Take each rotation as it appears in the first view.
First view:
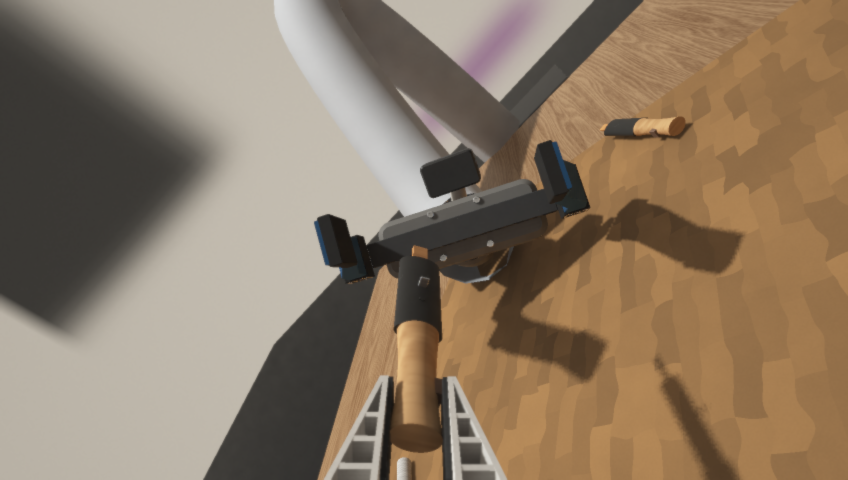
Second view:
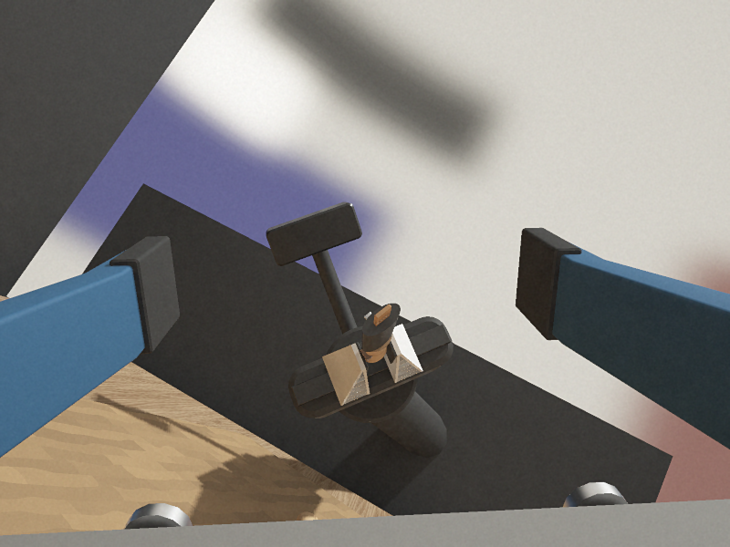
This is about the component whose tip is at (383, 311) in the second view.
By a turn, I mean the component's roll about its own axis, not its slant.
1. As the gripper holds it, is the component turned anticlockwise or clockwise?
Clockwise
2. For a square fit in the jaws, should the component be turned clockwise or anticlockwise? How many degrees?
Anticlockwise, 16 deg
